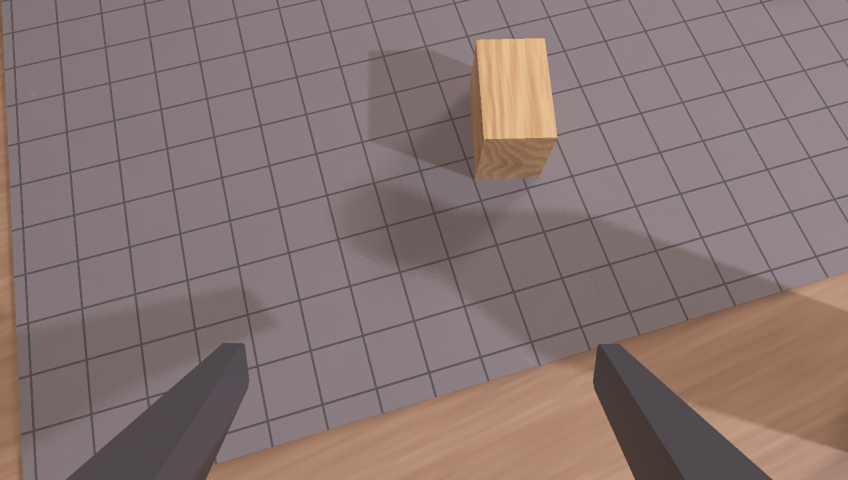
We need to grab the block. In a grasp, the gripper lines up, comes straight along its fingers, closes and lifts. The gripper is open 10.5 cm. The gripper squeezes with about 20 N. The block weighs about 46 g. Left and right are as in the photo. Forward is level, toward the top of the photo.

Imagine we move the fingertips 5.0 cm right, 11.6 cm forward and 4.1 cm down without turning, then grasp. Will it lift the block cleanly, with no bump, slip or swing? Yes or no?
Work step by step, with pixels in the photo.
Open fingertips: (415, 108) and (652, 109)
Their height above the table: 5.2 cm
Way in: clear.
Between the pads: nothing. They close 0.7 cm short of it.
Answer: No
